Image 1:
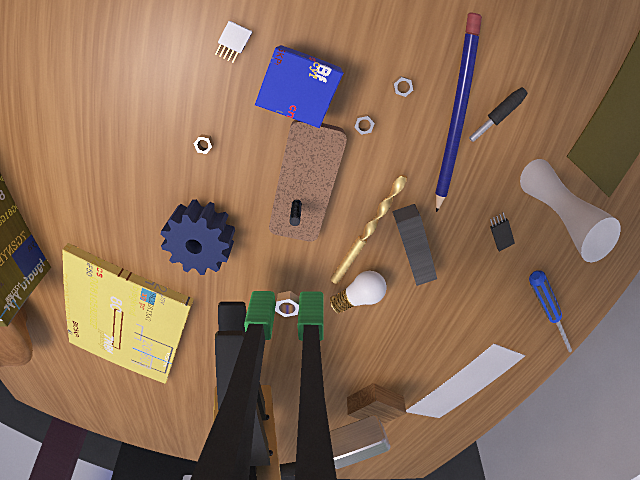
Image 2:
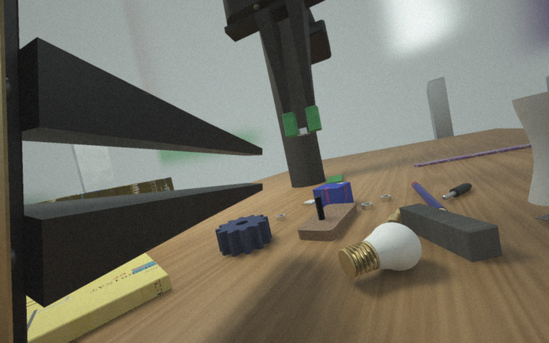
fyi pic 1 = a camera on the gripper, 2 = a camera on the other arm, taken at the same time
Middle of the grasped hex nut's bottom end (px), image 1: (288,299)
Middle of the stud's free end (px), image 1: (294,221)
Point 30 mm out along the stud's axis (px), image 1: (290,255)
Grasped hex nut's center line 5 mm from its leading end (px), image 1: (287,308)
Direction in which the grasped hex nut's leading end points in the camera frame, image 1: [0.00, -0.57, 0.82]
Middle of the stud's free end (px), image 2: (317,196)
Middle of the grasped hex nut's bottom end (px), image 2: (303,134)
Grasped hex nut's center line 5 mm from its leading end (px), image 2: (302,128)
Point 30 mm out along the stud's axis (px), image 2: (310,162)
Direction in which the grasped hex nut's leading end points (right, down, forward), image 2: [0.21, 0.98, 0.06]
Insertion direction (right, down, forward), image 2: [0.21, 0.98, 0.06]
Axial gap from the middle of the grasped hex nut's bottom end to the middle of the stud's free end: 0.0542 m
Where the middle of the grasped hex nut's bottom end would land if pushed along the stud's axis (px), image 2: (316,197)
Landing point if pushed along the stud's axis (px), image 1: (295,229)

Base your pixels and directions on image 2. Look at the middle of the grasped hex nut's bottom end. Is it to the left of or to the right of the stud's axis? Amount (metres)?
0.0009 m left

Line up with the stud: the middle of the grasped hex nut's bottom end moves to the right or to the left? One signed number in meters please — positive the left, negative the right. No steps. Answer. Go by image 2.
-0.0009

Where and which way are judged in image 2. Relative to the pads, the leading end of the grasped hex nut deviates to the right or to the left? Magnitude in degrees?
Unclear from this view: probably between 33.0° left and 6.0° right. A closer look or another angle would help.

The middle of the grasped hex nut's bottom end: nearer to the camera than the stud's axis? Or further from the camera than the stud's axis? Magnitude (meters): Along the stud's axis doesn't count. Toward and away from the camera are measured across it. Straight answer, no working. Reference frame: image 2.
0.0047 m nearer

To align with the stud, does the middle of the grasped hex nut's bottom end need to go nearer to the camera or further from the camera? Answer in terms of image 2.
Further
